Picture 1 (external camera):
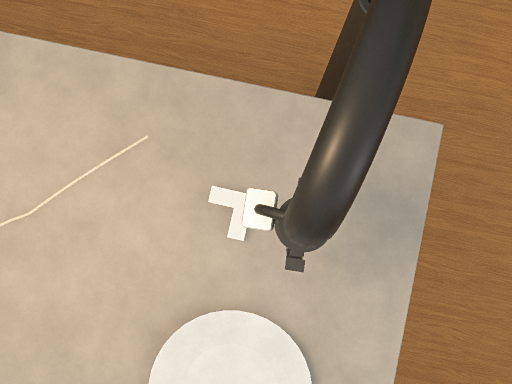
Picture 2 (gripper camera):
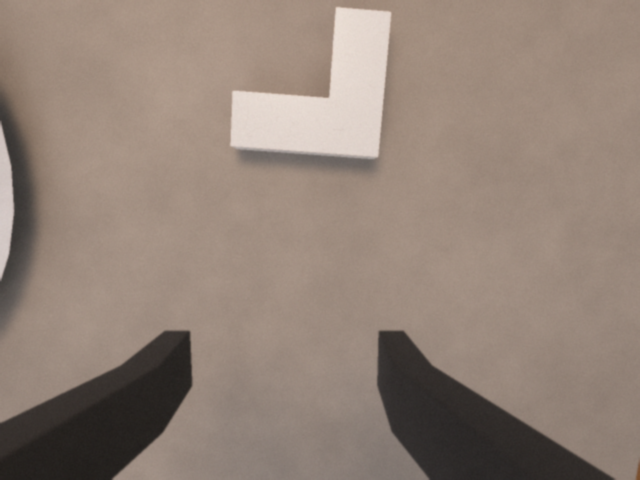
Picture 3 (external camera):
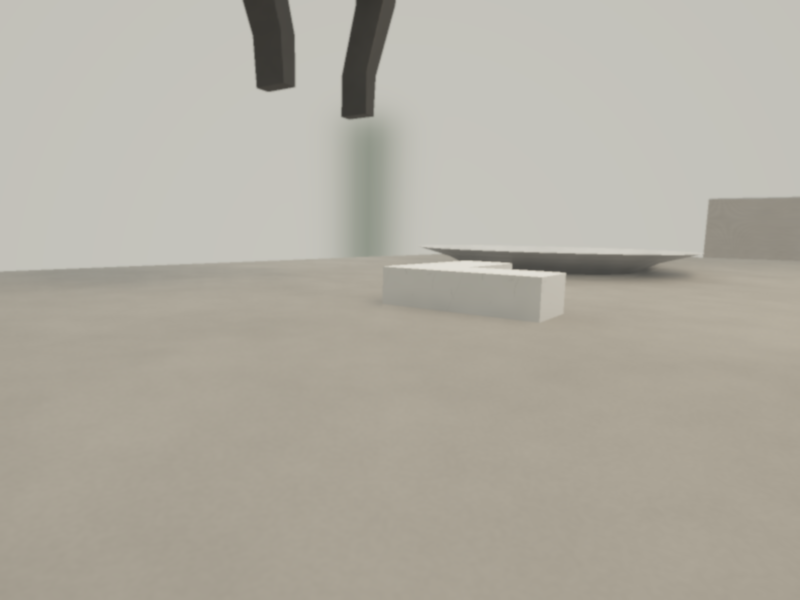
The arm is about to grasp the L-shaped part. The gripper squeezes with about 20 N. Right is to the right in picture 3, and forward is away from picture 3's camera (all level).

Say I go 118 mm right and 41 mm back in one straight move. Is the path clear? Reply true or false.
true
